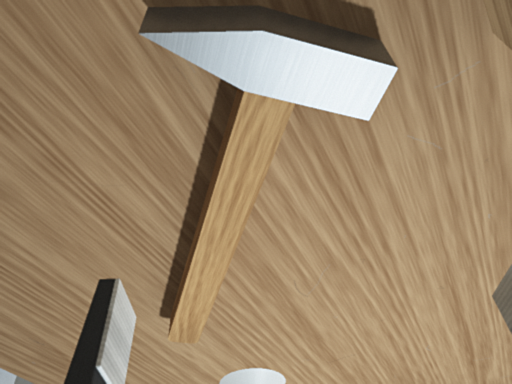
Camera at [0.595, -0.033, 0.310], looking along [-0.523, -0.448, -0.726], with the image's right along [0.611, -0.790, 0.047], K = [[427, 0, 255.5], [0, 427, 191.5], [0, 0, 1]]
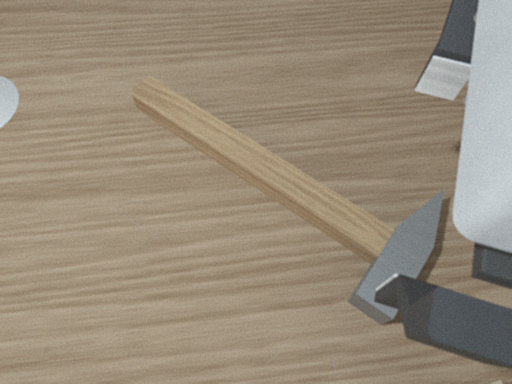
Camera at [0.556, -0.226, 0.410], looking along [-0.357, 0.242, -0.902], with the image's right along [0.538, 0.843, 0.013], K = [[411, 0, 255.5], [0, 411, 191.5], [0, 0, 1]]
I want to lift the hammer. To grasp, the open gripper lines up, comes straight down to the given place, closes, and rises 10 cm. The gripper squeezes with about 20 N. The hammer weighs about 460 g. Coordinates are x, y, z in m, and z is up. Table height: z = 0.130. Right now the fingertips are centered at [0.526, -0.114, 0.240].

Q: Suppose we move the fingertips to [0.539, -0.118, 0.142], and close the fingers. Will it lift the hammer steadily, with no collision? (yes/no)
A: yes

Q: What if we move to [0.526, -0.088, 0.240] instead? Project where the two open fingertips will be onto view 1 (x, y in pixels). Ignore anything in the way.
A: [37, 268] and [451, 244]

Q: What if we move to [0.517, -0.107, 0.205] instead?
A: [117, 216] and [424, 199]
